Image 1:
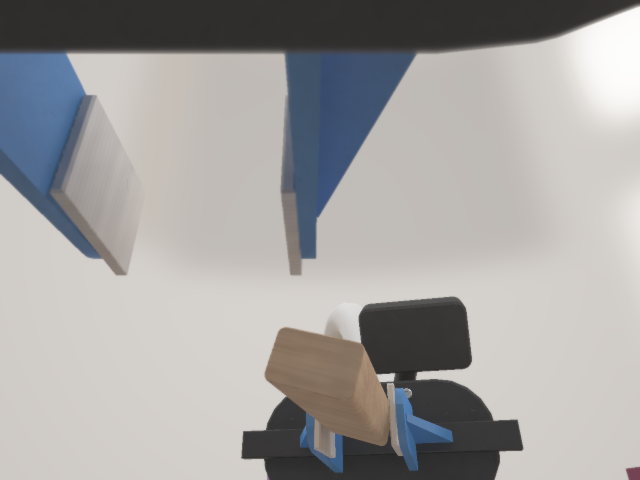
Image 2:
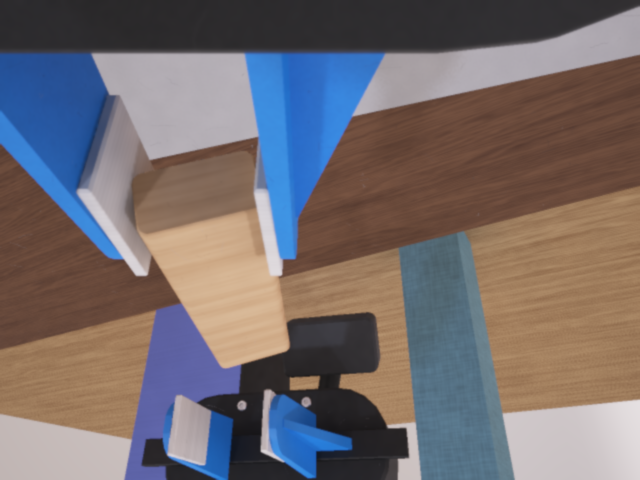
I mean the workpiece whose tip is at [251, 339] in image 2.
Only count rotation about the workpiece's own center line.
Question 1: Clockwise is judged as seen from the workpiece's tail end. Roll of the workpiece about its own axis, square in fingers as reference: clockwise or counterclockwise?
counterclockwise

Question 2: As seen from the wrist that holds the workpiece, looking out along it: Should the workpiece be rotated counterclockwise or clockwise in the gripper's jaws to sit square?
clockwise

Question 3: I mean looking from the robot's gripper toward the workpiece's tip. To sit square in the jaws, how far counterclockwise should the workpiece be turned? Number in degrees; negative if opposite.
-17
